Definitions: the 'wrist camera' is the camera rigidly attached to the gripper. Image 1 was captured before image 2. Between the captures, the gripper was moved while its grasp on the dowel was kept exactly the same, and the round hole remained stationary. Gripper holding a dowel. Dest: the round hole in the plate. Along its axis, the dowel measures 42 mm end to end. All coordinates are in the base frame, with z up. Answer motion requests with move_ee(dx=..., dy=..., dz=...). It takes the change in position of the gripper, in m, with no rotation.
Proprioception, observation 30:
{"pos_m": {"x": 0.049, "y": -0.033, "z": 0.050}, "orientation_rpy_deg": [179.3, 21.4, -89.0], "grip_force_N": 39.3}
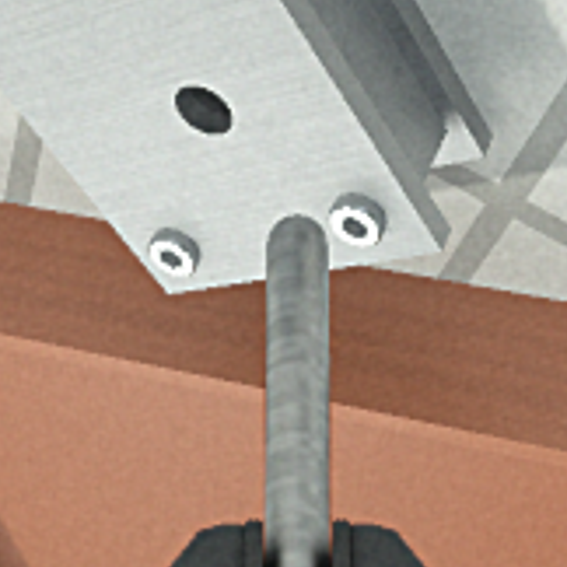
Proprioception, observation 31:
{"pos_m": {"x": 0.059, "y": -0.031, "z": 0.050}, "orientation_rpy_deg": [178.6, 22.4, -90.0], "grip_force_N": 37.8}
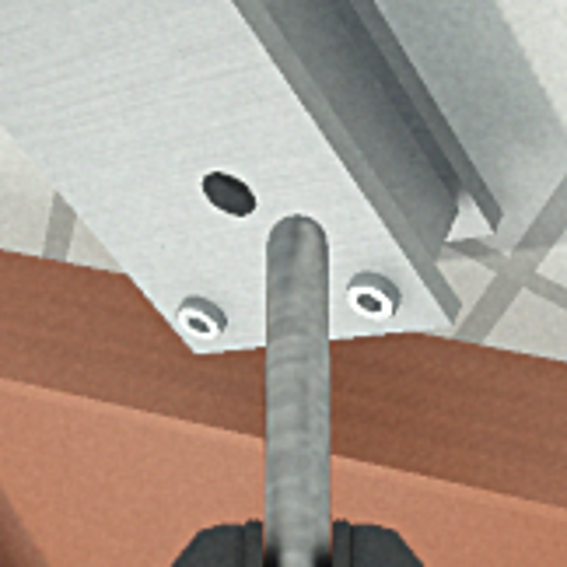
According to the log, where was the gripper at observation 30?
{"x": 0.049, "y": -0.033, "z": 0.050}
